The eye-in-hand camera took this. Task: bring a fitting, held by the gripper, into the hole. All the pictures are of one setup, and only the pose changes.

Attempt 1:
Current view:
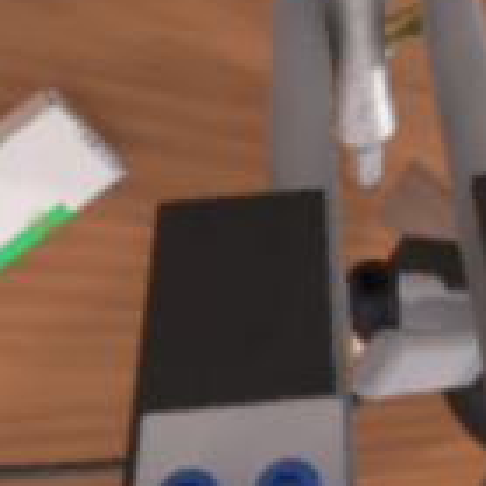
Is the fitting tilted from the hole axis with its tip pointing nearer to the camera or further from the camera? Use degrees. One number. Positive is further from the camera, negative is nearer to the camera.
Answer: 0

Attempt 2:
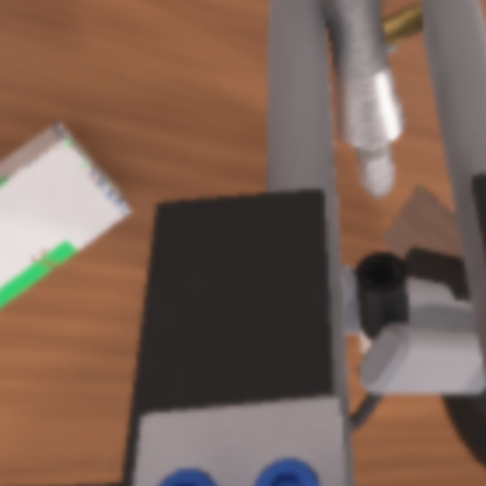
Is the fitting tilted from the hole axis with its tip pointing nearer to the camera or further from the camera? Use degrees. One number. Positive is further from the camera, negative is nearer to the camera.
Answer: -1

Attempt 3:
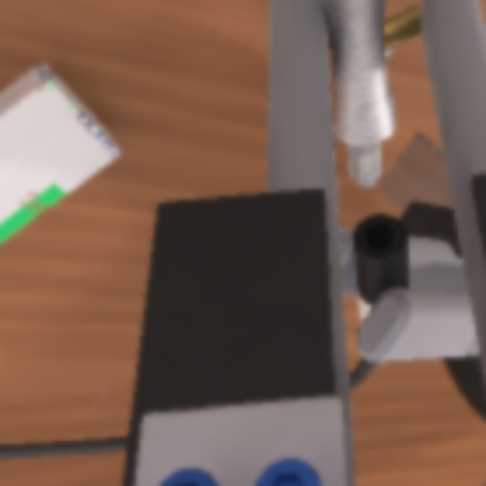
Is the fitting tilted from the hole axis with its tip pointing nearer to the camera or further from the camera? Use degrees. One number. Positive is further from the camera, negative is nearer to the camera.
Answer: 0

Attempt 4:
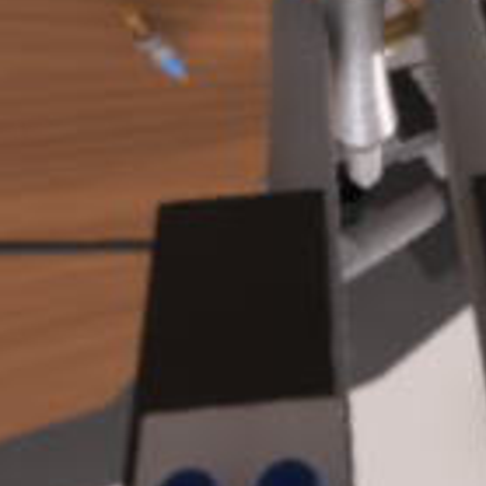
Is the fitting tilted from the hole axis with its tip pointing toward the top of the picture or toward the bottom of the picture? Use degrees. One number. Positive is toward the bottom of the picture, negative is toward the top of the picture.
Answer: 26

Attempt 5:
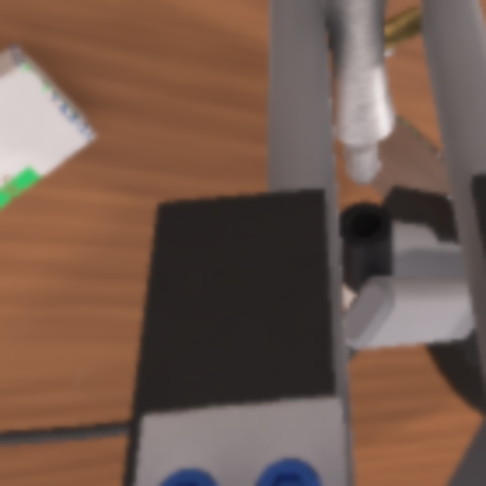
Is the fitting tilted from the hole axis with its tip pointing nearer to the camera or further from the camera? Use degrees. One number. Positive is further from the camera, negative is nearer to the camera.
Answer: 0

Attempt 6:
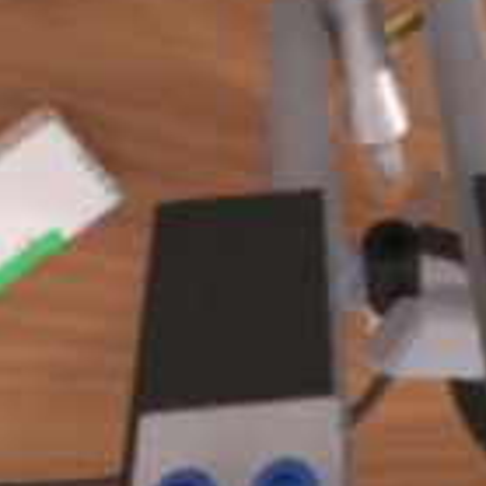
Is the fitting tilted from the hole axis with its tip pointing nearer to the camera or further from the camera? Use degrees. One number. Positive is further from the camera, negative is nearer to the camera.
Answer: 6
